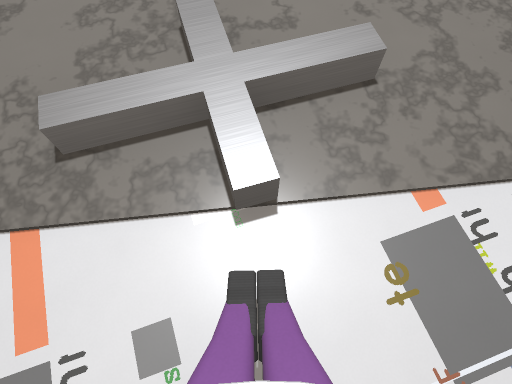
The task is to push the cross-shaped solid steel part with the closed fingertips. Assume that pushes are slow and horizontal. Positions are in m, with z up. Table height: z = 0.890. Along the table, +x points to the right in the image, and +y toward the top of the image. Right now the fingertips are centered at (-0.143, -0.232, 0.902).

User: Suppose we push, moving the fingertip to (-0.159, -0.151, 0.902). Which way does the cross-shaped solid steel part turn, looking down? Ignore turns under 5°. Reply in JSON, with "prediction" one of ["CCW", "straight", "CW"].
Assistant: {"prediction": "straight"}

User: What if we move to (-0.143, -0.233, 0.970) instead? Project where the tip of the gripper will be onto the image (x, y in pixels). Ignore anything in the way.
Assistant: (254, 212)

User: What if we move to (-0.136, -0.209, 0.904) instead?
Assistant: (274, 218)

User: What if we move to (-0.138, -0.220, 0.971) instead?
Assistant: (282, 143)
